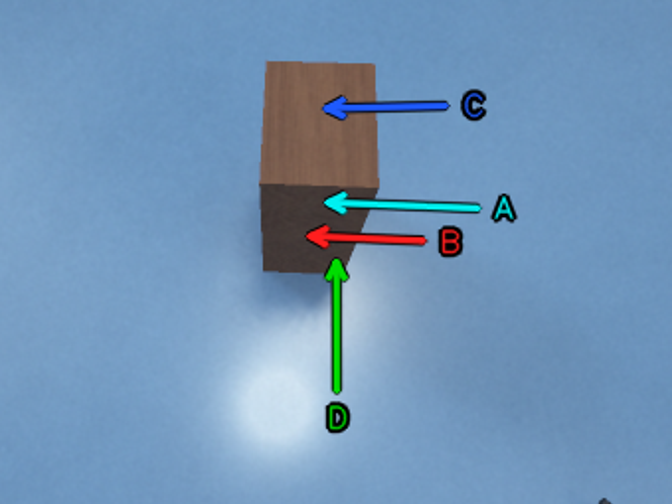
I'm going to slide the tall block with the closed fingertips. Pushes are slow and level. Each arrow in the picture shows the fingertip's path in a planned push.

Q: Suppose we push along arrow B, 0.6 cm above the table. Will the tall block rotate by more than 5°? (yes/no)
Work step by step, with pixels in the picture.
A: The push goes from (422, 240) to (310, 236).
In the picture, it goes mostly left.
The center of mass is at (310, 183). Projected to the push's height, it's at (304, 220).
The push's line passes below the center of mass.
Pushing left, below the center of mass, turns it clockwise.
Answer: yes
